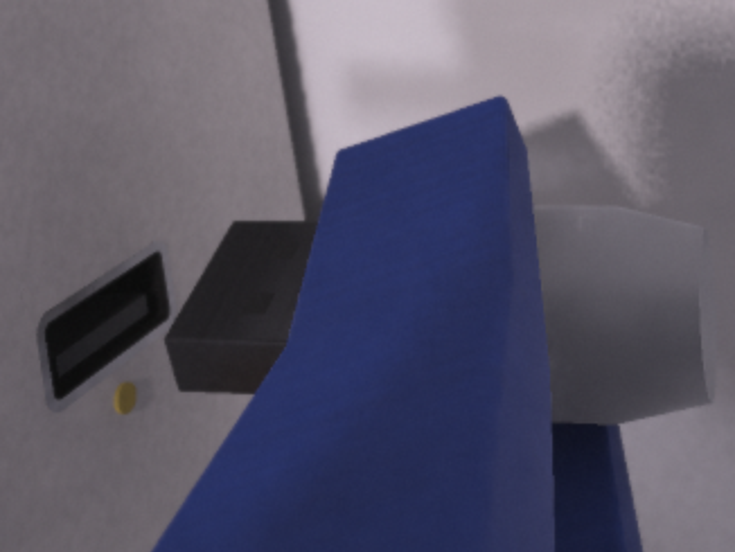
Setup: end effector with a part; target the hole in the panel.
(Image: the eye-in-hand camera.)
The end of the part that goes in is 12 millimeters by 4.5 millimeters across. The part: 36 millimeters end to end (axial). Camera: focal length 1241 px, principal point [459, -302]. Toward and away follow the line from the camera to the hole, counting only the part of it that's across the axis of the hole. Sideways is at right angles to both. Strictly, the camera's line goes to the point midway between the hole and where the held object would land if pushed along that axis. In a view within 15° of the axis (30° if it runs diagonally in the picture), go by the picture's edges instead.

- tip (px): [205, 301]
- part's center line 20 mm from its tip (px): [473, 307]
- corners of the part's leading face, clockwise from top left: [232, 218], [244, 268], [176, 393], [161, 338]
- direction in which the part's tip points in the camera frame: [-0.96, 0.11, 0.26]
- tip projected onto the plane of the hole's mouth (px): [139, 301]
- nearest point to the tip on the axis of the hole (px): [178, 321]
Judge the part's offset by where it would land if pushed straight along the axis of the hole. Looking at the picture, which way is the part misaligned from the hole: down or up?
Up
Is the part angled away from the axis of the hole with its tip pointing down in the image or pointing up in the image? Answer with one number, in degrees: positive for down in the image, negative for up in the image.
-1
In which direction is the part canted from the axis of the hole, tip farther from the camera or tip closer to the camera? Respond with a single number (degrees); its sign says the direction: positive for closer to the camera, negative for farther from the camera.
10
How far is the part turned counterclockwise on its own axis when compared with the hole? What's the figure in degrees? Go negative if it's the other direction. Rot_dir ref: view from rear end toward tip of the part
17
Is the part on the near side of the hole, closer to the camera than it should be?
No
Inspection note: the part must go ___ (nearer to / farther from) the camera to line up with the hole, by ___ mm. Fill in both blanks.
Nearer to, 3 mm
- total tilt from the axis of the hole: 10°
